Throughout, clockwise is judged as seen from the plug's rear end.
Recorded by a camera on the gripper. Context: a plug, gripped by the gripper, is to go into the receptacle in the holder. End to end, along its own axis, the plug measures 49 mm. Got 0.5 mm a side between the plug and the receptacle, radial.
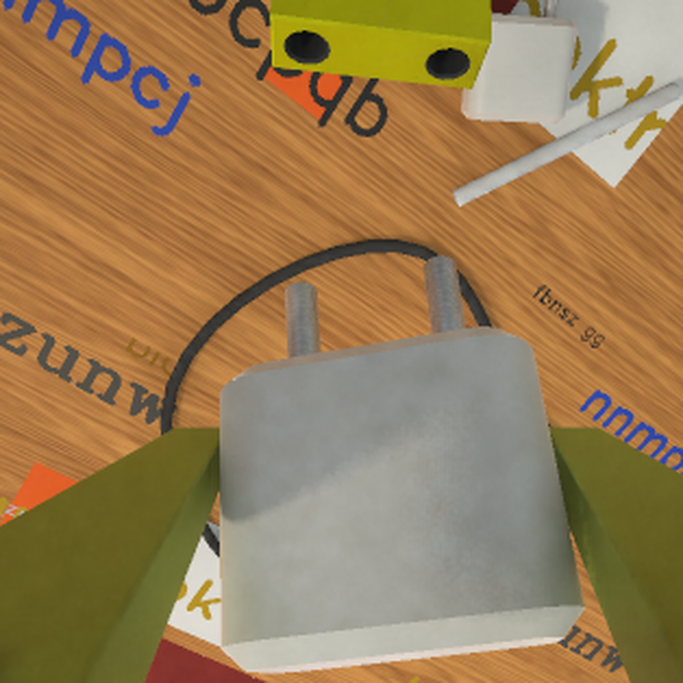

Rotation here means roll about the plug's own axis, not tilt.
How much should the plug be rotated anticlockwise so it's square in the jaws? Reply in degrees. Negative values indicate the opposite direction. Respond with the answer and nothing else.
-10

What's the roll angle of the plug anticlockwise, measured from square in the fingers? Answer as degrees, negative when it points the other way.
10
